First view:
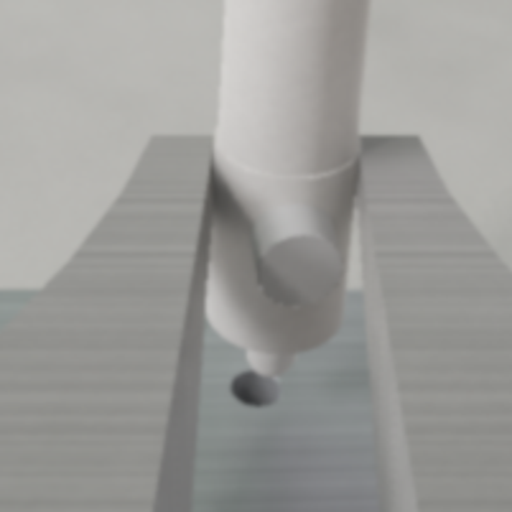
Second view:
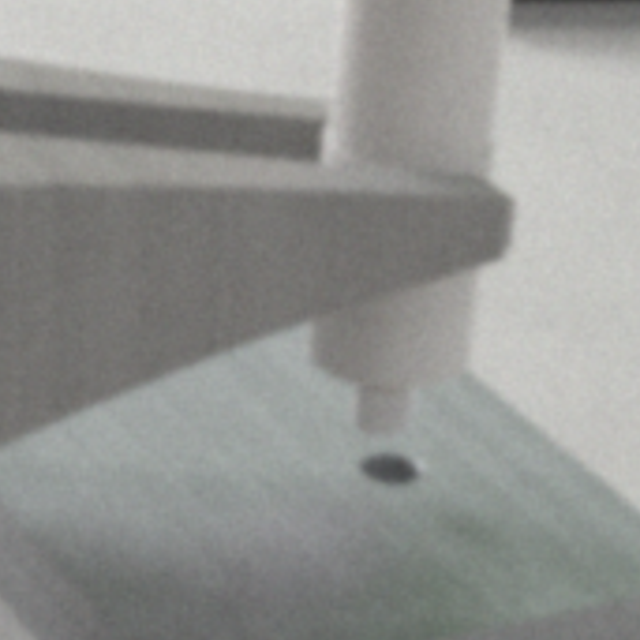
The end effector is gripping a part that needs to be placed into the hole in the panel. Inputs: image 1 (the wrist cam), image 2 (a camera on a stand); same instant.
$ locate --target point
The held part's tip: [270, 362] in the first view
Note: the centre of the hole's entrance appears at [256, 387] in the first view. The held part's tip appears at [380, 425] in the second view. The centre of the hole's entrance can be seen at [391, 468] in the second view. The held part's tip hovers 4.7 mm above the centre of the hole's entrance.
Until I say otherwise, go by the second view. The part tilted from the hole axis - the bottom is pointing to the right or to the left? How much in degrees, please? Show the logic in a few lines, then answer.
Bottom at [380, 425]
30 mm back along its center line: [417, 63]
If it were straight, that would be at [424, 69]
The difference has a component of 7.8 px to the left
At about 13.64 px/mm, that's 7.8 / 13.64 = 0.6 mm
Its rear end leans asin(0.6 / 30) = 1° that way, so its bottom points to the right
So: Right, 1 degree

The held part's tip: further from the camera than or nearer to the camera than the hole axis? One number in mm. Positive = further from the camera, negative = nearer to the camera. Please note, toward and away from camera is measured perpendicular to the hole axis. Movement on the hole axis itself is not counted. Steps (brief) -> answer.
The second view: bottom at [380, 425], hole at [391, 468]
The first view: bottom at [270, 362], hole at [256, 387]
Let g be the gap along the axis, d the offset away from the second view's camera, and s the offset to the right in the second view
s ≈ -1.3 mm
In the second view it looks 3.3 mm out along the axis: 0.88 g + 0.48 d = 3.3
In the first view it looks 1.1 mm across the axis (right is positive): -0.93 d + 0.37 s = 1.1
Solving: g = 4.7 mm, d = -1.7 mm
So: -1.7

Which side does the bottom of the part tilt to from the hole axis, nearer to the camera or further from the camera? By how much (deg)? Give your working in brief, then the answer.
If it were straight, the part would be seen about 62° from end-on
It's seen about 64° from end-on
Its rear end leans 64 - 62 = 2° further from the camera, so its bottom points nearer to the camera
So: Nearer, 2 degrees
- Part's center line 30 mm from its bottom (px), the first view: [292, 79]
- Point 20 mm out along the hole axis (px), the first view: [277, 212]
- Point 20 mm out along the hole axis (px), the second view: [419, 242]
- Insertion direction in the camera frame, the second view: [0.00, 0.83, 0.56]
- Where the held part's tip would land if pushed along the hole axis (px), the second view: [374, 477]
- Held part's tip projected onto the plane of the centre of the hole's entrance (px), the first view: [265, 402]

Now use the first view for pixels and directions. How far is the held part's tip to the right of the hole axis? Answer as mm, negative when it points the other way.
+1.1

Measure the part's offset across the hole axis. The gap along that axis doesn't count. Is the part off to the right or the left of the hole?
It's off to the right.

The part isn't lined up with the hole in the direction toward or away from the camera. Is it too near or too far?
Too near

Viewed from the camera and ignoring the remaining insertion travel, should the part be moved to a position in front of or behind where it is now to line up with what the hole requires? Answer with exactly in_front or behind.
behind
